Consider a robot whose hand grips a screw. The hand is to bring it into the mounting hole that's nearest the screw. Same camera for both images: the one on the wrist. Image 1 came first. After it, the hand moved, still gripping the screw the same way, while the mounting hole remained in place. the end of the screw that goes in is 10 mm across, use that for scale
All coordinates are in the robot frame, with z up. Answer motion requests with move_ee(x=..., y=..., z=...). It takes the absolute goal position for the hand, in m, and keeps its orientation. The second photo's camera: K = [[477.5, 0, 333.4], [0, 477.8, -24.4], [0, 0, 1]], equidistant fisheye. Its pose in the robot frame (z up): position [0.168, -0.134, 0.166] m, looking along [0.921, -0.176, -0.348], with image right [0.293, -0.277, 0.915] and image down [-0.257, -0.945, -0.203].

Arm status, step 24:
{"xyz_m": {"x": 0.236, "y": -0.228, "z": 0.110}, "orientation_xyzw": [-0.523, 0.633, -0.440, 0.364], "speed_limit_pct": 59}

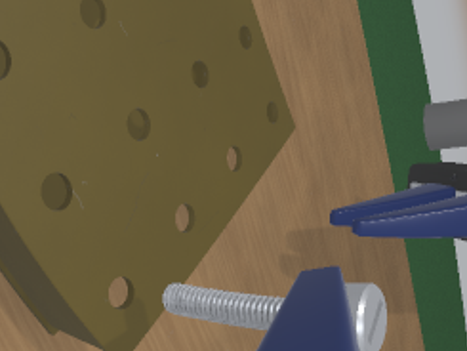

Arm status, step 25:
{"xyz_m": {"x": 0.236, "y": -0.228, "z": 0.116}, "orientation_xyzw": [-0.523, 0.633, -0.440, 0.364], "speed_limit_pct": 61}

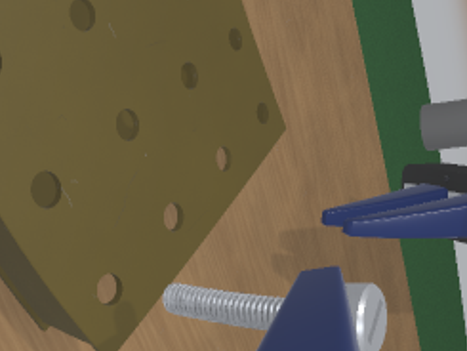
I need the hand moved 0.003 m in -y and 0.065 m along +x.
move_ee(x=0.301, y=-0.231, z=0.116)
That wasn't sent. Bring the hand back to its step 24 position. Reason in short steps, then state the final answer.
Now at {"x": 0.236, "y": -0.228, "z": 0.116}
Move by {"x": 0.000, "y": 0.000, "z": -0.006}
x: 0.236 + 0.000 = 0.236
y: -0.228 + 0.000 = -0.228
z: 0.116 - 0.006 = 0.110
Answer: move_ee(x=0.236, y=-0.228, z=0.110)
